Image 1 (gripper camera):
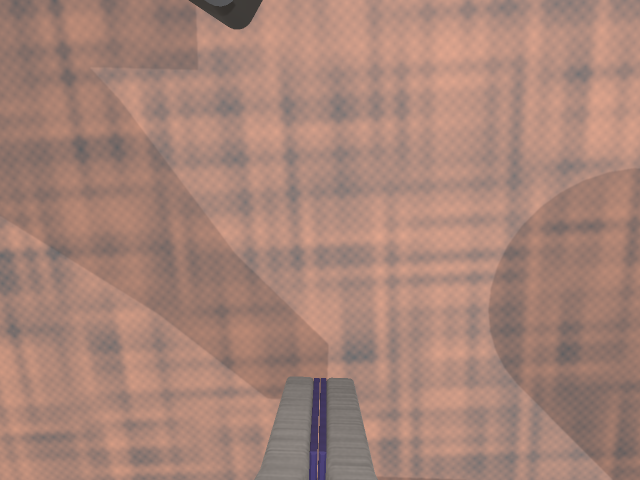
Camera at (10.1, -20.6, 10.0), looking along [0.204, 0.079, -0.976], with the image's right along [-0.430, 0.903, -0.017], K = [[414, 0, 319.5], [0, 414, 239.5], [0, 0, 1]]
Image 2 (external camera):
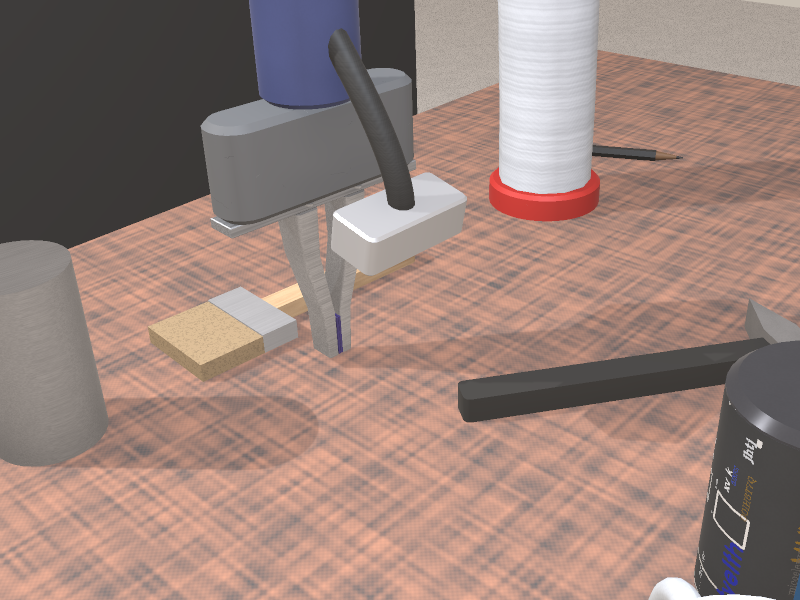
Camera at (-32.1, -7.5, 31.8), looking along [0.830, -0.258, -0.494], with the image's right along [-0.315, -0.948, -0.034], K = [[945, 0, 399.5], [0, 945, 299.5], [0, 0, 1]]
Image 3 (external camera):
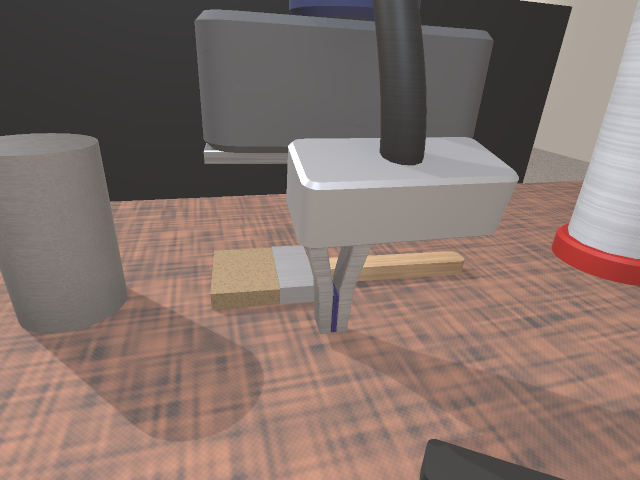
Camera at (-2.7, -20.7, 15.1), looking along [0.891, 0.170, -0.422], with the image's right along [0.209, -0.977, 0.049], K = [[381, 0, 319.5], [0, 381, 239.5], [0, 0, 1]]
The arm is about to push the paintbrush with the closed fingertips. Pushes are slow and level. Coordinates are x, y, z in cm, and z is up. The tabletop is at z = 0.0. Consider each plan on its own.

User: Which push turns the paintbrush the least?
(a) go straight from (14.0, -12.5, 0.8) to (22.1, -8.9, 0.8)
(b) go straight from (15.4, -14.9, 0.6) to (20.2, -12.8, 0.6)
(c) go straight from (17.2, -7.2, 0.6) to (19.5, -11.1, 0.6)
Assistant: (c)

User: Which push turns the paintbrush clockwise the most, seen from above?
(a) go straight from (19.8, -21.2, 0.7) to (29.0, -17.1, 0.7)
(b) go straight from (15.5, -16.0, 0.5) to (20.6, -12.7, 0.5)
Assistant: (b)

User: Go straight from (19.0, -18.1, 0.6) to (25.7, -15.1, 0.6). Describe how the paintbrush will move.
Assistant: It slides, and turns counterclockwise by about 25° (seen from above).

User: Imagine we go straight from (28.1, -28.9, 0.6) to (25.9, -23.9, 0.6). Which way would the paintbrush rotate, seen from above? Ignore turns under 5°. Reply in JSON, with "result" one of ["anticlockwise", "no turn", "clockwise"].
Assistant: {"result": "no turn"}

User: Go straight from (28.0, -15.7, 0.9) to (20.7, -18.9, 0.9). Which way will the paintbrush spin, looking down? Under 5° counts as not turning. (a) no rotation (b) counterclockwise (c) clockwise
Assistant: c
